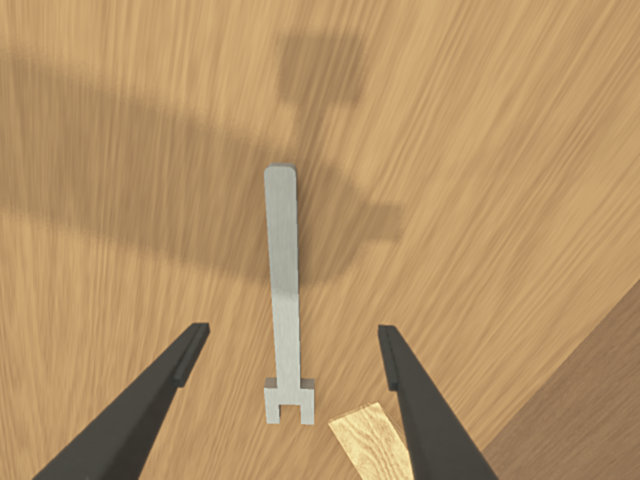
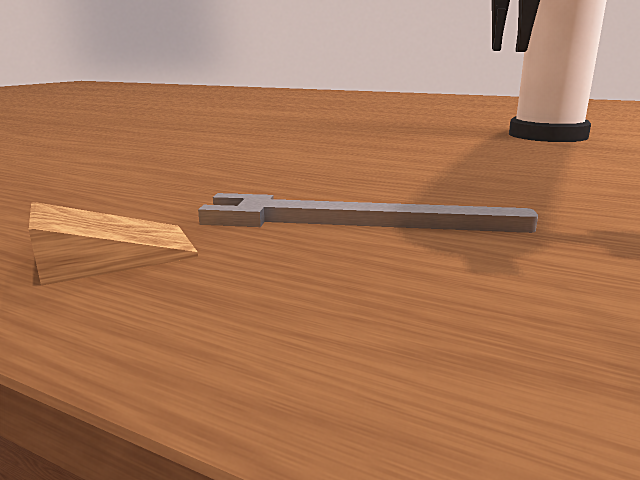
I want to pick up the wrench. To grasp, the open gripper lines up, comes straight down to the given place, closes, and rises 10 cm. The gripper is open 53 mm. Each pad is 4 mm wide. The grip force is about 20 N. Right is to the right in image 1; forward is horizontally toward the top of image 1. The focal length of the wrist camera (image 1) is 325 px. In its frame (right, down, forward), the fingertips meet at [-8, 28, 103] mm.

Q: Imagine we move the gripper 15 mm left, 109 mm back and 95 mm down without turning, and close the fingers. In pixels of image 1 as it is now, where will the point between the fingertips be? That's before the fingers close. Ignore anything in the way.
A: [290, 359]

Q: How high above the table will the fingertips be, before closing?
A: 6 mm

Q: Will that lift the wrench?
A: Yes
